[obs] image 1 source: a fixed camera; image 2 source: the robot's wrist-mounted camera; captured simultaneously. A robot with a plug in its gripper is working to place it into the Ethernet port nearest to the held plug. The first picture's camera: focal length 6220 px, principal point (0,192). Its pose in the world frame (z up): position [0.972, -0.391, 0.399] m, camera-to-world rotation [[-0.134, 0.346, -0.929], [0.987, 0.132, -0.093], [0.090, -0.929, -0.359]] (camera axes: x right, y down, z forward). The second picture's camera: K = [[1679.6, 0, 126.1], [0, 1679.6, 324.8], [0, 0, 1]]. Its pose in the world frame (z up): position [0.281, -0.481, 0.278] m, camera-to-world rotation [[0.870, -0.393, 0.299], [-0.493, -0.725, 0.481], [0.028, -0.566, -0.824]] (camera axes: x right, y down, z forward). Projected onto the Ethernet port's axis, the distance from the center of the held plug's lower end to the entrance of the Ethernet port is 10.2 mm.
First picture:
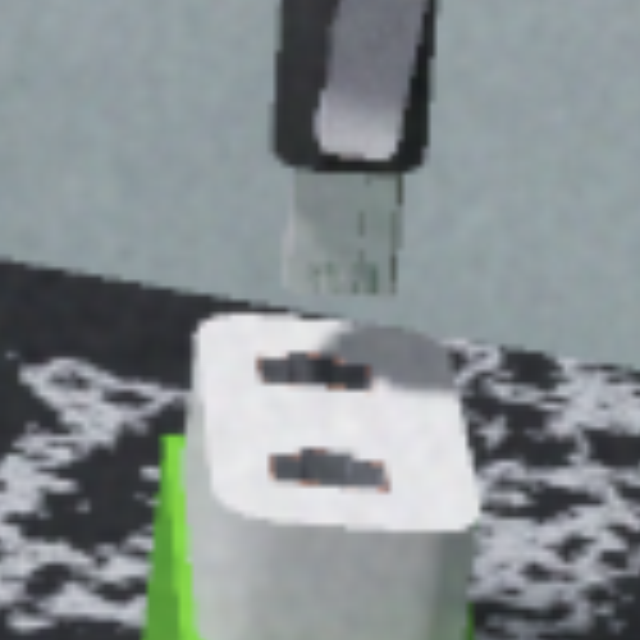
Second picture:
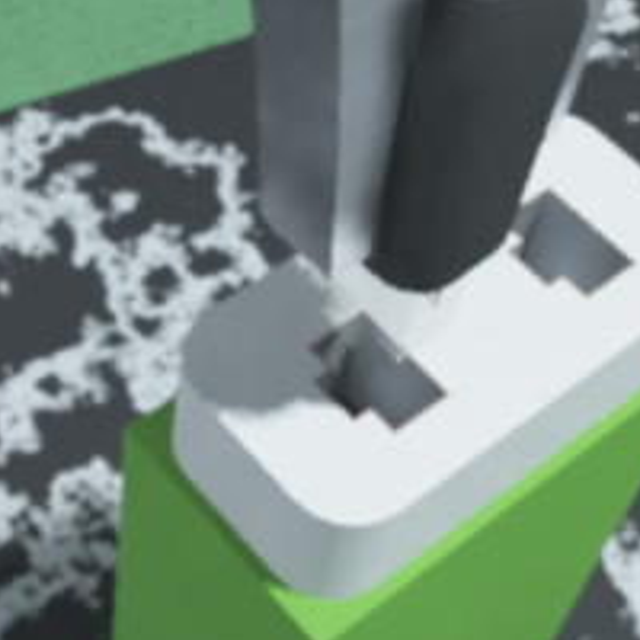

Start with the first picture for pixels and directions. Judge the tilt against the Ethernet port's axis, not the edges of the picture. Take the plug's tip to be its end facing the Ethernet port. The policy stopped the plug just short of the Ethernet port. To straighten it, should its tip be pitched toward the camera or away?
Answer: Its tip should be pitched away from the camera.
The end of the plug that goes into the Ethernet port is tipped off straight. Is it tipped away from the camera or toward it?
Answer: toward
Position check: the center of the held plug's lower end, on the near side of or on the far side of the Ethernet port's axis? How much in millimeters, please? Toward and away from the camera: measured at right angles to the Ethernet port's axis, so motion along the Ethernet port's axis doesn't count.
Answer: 0 mm
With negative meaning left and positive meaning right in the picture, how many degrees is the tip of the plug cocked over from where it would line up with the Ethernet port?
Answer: 3°
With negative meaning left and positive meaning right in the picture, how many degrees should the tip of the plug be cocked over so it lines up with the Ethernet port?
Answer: -3°
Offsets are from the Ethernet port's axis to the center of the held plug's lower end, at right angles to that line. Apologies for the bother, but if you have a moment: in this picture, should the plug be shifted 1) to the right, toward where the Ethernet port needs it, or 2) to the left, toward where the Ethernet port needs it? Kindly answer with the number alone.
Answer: 2
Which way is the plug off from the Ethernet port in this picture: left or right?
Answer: right
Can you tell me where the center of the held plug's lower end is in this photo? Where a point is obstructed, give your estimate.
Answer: (338,287)
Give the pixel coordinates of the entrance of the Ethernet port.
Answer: (314,374)
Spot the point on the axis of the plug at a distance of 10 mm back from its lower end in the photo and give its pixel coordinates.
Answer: (345,199)
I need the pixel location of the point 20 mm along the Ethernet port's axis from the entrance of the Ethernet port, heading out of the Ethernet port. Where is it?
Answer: (334,203)
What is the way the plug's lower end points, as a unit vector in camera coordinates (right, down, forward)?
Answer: [-0.05, 0.95, 0.30]
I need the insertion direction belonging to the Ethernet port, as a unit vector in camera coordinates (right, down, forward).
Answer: [-0.09, 0.93, 0.36]
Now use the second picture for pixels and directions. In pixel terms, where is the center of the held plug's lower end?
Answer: (381,300)
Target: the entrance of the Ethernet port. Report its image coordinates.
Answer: (378,370)
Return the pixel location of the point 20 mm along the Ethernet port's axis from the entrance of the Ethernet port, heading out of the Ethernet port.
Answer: (413,245)
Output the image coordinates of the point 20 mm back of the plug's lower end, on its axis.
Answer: (414,174)
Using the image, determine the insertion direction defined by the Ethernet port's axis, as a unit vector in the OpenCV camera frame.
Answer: [-0.03, 0.57, 0.82]
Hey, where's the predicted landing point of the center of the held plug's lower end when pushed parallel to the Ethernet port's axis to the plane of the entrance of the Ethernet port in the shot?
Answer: (365,361)
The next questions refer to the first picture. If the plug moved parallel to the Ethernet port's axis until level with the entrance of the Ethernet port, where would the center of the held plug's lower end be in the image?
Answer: (328,374)
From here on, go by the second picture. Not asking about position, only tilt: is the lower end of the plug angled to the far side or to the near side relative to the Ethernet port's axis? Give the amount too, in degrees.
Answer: 4° to the far side
